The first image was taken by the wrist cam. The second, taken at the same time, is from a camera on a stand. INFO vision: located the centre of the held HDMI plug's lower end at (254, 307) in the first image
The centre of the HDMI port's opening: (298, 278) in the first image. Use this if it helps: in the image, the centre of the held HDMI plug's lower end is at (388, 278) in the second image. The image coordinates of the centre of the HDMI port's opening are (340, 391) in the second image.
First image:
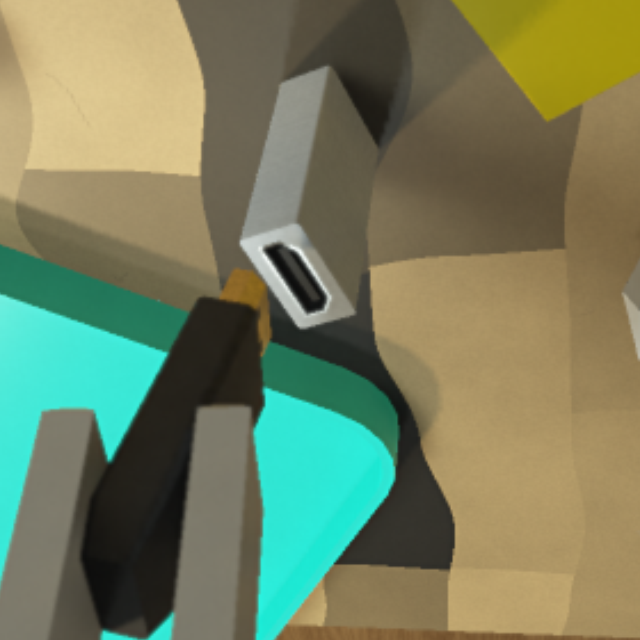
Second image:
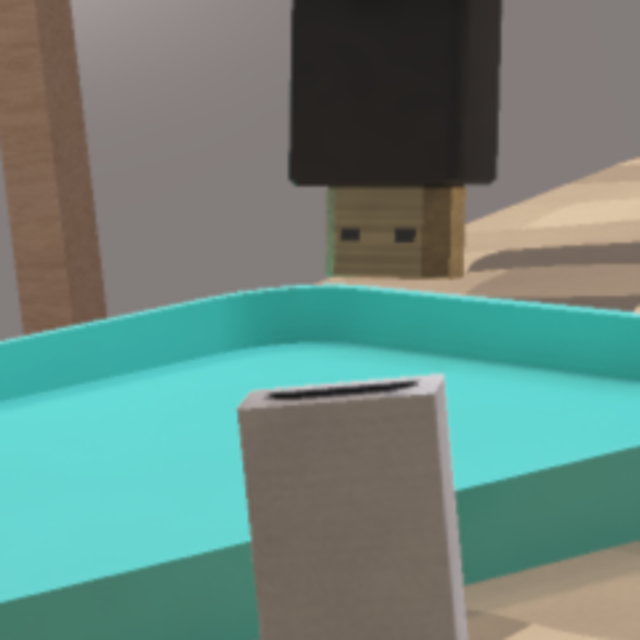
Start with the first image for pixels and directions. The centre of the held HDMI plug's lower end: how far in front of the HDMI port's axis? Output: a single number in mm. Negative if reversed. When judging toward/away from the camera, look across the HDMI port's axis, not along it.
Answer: 2.7
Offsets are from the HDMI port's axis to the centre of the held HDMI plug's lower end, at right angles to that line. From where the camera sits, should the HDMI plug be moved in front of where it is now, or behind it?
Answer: behind
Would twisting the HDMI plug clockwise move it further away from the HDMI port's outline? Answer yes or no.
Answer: Yes
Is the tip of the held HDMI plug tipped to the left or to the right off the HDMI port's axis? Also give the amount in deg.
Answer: 9 degrees right
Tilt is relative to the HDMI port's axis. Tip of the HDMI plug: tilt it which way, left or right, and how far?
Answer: 9° to the left
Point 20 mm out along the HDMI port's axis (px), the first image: (278, 379)
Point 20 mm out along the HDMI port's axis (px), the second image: (320, 190)
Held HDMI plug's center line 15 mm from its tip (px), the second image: (392, 123)
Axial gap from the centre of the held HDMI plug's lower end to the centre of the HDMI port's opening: 10.4 mm
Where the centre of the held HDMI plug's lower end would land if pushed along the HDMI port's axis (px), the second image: (398, 382)
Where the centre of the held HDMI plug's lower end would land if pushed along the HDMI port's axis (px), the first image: (265, 257)
